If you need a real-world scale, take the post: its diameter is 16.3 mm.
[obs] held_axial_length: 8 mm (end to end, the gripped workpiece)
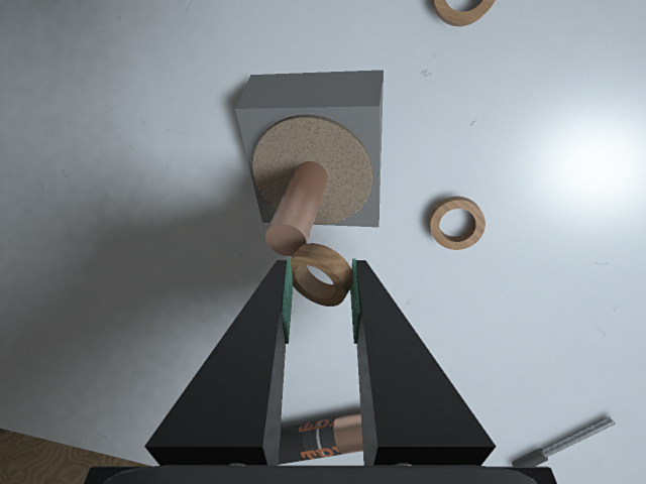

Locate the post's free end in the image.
[285, 240]

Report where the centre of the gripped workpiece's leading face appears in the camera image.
[324, 268]

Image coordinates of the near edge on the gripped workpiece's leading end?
[331, 248]

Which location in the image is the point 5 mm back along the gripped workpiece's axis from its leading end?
[318, 277]

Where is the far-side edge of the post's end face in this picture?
[281, 255]

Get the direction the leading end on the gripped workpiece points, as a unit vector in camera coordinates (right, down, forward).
[0.47, -0.61, 0.64]

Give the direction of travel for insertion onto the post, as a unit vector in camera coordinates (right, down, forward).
[0.18, -0.64, 0.74]

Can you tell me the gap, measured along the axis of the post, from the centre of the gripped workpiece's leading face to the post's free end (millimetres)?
4.8 mm

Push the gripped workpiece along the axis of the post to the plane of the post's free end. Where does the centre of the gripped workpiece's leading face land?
[326, 259]

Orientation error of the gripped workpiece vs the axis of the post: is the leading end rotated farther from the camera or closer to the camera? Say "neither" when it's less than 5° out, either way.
closer

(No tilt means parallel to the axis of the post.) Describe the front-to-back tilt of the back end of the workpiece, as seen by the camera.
Leaning away from the camera

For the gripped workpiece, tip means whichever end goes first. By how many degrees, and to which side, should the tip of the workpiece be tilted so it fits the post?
16.1° to the left

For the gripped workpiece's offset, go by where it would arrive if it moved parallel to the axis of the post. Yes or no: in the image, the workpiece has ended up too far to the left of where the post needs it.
No

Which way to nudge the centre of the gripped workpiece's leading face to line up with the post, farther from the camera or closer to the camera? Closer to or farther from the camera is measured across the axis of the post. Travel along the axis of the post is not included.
closer
